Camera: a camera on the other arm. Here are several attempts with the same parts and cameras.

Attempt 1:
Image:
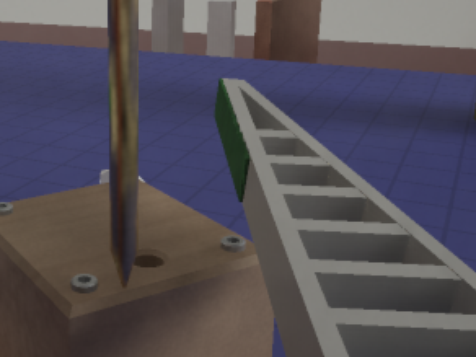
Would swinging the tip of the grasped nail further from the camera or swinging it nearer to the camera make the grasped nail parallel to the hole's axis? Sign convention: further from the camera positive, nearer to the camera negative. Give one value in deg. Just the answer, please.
0
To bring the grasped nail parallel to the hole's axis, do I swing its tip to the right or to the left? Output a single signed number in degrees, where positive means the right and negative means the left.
0
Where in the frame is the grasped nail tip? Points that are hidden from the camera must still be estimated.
[124, 287]
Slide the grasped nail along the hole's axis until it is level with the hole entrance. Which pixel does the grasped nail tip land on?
[124, 287]
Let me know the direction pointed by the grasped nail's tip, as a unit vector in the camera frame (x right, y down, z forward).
[0.02, 0.96, 0.29]

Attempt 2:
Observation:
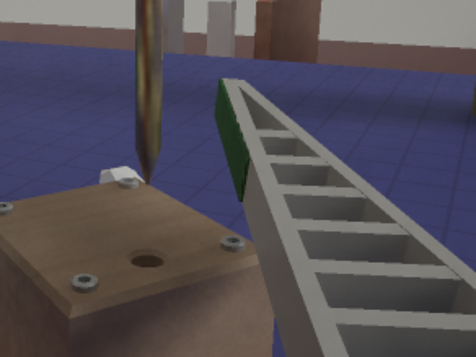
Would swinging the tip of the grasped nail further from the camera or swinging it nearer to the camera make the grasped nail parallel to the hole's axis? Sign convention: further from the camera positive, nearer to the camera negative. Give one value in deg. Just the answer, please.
0
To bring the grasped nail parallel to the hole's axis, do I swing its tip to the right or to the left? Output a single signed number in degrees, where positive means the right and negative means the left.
0
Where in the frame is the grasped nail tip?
[147, 184]
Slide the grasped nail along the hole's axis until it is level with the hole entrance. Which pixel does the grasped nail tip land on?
[147, 256]
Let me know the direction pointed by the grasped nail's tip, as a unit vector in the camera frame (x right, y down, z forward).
[0.02, 0.96, 0.28]
